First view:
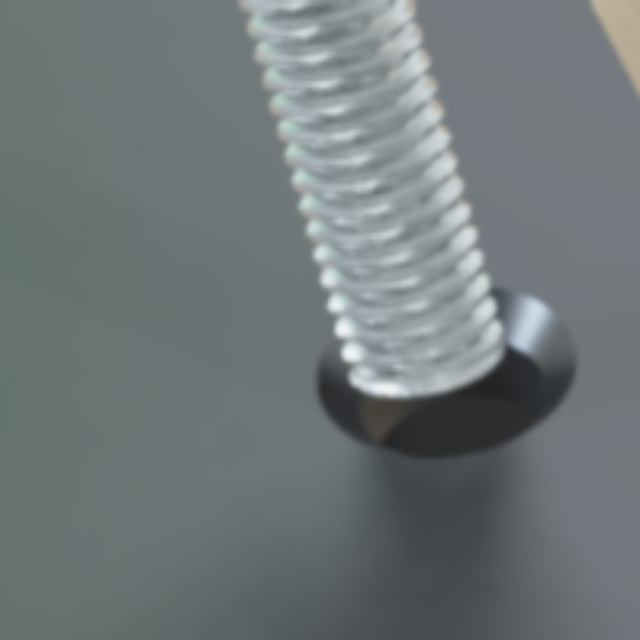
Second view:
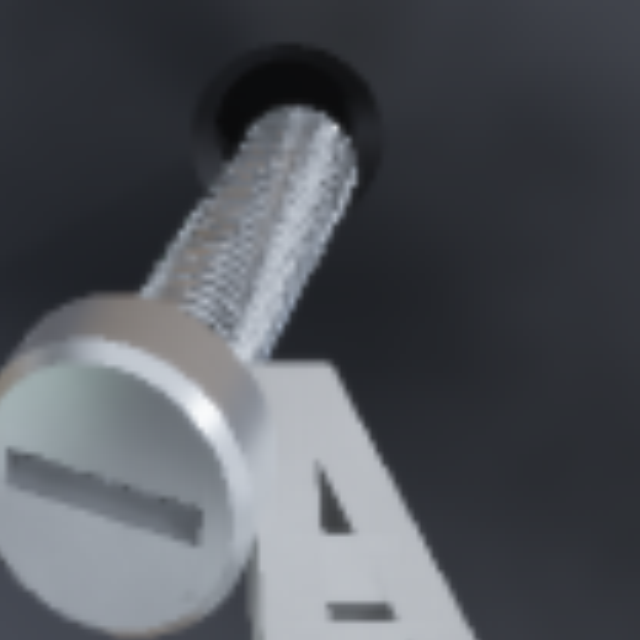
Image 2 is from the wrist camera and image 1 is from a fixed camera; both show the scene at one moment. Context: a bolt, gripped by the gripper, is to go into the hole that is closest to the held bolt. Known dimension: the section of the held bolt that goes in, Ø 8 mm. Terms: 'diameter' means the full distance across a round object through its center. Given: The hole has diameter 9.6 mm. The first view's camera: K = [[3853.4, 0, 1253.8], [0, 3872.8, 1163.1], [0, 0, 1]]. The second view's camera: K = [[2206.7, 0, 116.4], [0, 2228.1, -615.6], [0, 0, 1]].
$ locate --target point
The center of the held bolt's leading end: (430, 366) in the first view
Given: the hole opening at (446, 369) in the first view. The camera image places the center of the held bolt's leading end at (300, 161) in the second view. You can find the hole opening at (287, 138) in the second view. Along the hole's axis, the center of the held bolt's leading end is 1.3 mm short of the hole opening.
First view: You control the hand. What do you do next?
Swing the bolt's back end 4° right and 18° towards the camera, pivoting on its tip. Shift the bolt 1 mm right and 1 mm away from the camera. Then guide it straight in.
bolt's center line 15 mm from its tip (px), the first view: (348, 77)
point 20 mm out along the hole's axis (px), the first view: (377, 37)
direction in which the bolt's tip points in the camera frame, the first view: [0.14, 0.80, 0.58]
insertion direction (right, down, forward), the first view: [0.00, 0.61, 0.79]
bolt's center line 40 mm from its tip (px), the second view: (109, 484)
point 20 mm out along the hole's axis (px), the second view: (313, 287)
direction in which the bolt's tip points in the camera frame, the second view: [0.32, -0.07, 0.95]
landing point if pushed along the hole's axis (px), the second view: (298, 152)
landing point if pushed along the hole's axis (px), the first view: (434, 385)

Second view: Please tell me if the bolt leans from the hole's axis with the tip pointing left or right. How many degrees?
right, 18°

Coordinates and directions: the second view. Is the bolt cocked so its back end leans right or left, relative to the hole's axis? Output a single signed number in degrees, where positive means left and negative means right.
18
